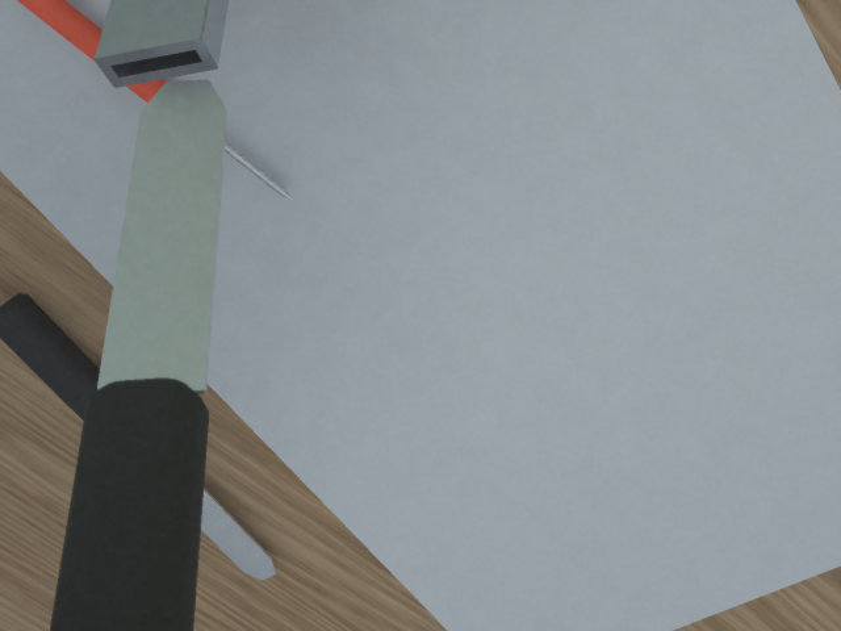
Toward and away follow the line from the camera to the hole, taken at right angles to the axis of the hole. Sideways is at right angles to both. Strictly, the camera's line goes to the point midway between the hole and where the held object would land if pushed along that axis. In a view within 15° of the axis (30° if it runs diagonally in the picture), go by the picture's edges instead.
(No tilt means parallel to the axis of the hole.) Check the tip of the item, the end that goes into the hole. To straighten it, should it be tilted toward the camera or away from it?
Toward the camera

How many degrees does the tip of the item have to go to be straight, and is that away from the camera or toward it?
2°, toward the camera

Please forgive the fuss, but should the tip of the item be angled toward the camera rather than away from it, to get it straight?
Yes

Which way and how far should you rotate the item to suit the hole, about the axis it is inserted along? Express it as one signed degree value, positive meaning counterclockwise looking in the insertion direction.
+12°

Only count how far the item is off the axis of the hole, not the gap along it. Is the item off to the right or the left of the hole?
It's off to the right.

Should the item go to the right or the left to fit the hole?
It should go to the left.

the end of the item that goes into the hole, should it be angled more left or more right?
right

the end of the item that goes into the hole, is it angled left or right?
left

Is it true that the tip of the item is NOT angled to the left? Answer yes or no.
no
